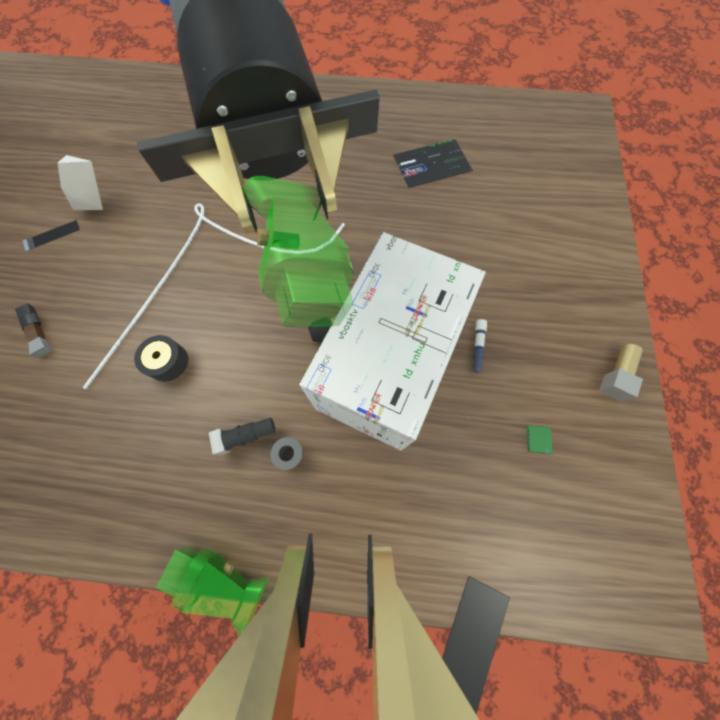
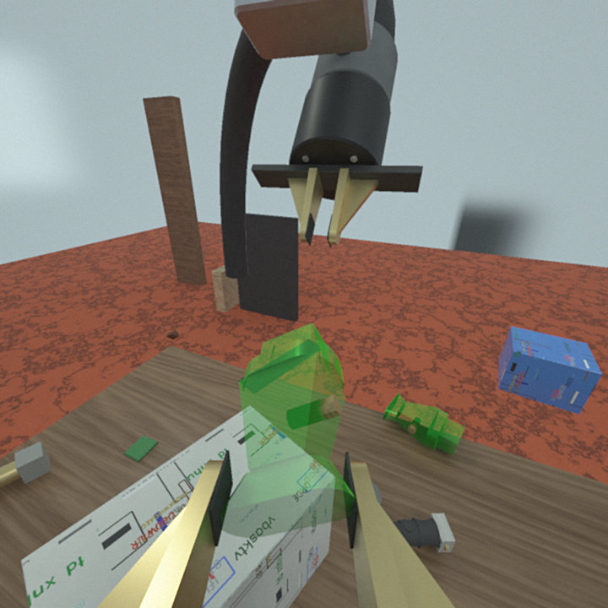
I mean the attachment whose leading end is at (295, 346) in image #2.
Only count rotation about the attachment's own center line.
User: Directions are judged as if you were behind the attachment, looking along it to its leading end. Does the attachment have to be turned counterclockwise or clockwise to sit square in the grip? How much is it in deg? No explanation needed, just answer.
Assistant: clockwise, 27°

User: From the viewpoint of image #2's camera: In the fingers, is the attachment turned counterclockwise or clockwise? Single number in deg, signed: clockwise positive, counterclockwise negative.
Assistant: -27
